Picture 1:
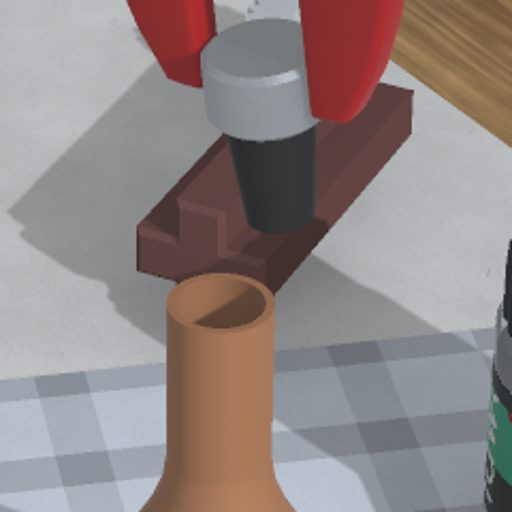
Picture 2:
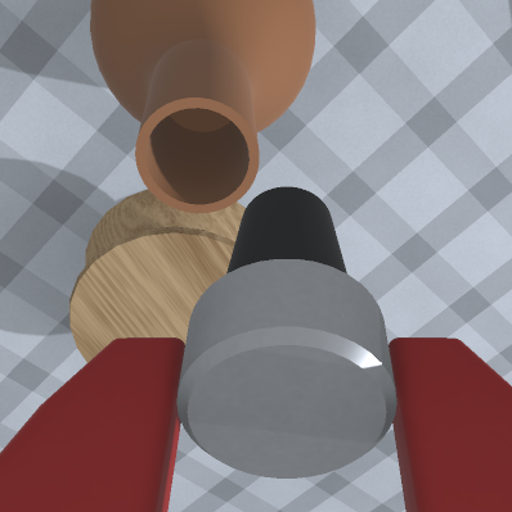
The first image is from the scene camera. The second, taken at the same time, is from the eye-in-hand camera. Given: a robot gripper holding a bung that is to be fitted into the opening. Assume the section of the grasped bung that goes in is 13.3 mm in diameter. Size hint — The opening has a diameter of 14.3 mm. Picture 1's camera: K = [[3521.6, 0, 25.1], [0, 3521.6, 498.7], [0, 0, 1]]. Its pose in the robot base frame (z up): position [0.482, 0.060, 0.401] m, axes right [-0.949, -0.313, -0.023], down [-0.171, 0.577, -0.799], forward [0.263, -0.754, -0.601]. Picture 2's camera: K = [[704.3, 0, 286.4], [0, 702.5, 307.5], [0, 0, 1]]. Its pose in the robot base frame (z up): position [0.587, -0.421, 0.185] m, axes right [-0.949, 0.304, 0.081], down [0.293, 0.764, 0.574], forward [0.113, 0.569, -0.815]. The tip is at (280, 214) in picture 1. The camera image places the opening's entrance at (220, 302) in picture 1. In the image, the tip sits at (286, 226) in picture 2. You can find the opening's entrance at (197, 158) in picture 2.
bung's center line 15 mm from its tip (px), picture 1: (271, 130)
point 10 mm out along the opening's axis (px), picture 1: (221, 249)
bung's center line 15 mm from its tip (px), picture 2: (286, 308)
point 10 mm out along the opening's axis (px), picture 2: (196, 189)
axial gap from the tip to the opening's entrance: 20.3 mm
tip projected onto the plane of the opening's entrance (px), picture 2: (275, 156)
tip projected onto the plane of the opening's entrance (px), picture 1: (277, 324)
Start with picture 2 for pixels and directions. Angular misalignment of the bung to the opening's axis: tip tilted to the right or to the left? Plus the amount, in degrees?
right, 4.7 degrees
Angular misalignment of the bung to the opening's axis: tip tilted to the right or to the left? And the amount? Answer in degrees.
right, 4.7 degrees
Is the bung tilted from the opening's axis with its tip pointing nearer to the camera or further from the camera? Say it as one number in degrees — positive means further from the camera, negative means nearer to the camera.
-4.4
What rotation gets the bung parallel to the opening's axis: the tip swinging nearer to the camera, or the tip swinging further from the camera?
further
